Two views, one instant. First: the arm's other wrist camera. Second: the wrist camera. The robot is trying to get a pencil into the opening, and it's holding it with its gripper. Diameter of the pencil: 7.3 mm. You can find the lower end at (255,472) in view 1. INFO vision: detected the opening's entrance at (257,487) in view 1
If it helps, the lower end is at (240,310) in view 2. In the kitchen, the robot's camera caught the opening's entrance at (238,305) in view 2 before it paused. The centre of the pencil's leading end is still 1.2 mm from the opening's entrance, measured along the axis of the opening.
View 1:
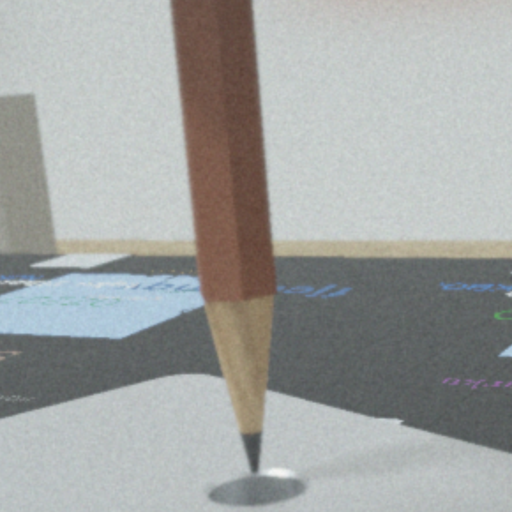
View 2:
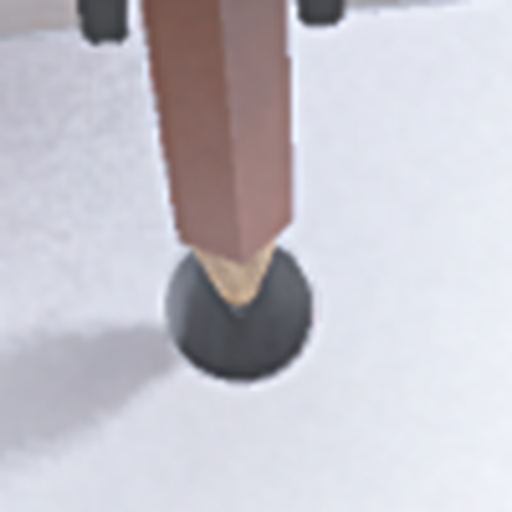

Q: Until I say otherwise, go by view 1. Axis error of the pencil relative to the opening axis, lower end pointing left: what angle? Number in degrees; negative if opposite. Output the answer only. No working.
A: 0
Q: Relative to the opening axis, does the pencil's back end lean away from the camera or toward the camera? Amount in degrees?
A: 0°
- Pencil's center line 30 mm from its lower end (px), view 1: (222,126)
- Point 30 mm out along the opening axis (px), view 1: (224,142)
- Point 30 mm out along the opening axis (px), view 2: (216,73)
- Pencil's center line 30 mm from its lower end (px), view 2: (218,78)
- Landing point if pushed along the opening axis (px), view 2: (241,317)
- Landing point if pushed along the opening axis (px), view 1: (256,484)
